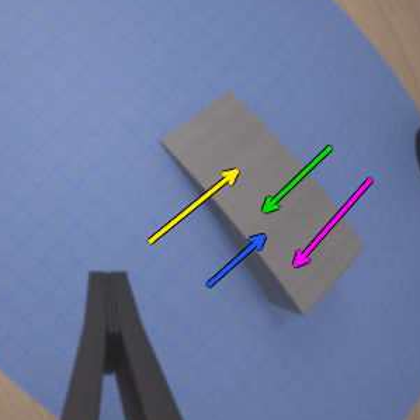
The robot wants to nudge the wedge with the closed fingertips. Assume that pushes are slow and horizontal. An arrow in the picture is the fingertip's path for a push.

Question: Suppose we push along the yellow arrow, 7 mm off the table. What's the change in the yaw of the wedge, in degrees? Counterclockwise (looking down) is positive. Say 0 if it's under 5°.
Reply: -26
